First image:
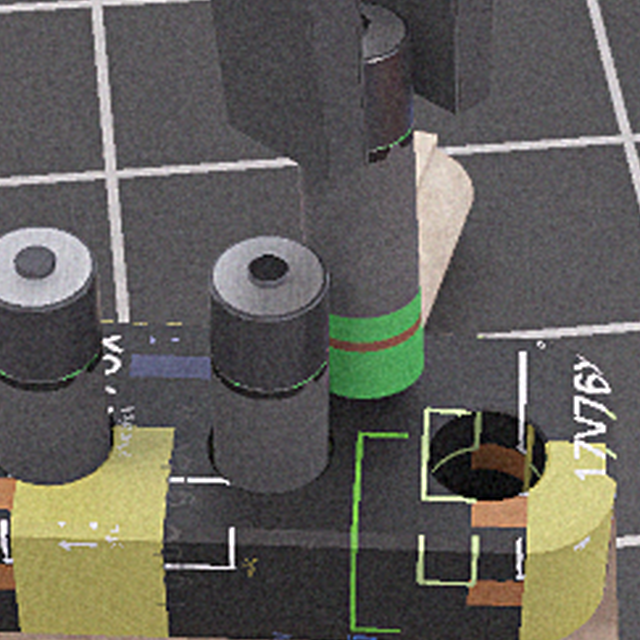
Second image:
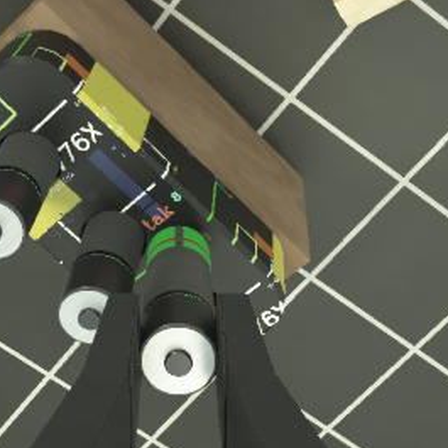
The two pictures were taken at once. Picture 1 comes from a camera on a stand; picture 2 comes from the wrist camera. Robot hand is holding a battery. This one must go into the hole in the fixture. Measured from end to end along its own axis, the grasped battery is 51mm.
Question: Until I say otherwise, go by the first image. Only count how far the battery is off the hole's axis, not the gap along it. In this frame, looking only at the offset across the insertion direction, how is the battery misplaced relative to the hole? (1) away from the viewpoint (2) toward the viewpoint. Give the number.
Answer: 1

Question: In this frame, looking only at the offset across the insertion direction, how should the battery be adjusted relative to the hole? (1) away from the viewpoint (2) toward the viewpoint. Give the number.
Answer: 2

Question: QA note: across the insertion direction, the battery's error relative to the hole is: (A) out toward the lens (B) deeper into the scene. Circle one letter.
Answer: B

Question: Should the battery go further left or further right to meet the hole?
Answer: right

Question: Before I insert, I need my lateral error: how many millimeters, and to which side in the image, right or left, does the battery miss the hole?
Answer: 15.7 mm, left

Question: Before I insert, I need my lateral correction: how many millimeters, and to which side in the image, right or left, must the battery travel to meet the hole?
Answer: 15.7 mm, right

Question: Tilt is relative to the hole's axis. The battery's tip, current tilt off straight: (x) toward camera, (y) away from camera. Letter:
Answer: x

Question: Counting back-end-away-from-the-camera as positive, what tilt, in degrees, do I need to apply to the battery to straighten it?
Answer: -10 degrees

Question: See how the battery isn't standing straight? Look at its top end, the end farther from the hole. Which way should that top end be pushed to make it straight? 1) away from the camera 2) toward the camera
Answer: 2

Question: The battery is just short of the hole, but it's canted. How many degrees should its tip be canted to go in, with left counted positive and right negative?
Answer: +4°

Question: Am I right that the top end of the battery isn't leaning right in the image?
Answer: Yes

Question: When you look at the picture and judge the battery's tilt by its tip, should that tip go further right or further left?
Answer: The tip should go further left.
